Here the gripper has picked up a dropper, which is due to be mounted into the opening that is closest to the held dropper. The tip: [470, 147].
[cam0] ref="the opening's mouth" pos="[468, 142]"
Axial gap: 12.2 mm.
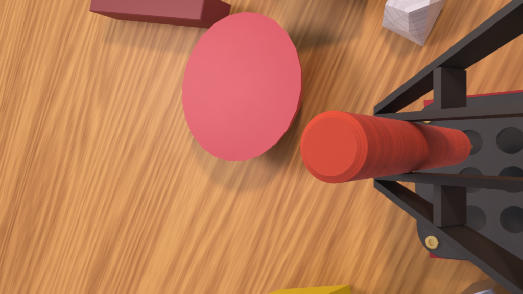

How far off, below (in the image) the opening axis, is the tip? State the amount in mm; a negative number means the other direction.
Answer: 2.1
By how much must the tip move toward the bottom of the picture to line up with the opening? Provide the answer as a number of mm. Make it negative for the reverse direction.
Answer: -2.1
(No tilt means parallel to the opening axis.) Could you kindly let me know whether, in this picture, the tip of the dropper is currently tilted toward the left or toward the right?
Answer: The tip is tilted toward the left.
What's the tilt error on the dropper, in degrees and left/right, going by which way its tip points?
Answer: 2.8° left
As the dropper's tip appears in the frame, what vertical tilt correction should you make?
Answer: Tip tilted down
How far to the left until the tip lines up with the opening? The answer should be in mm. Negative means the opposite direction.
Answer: 3.1
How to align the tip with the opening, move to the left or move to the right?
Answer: Left
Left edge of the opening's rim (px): [455, 142]
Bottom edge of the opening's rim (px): [469, 155]
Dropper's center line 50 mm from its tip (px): [433, 147]
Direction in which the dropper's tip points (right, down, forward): [0.53, 0.00, 0.85]
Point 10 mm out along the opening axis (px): [461, 141]
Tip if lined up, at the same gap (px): [460, 140]
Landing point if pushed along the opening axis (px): [478, 148]
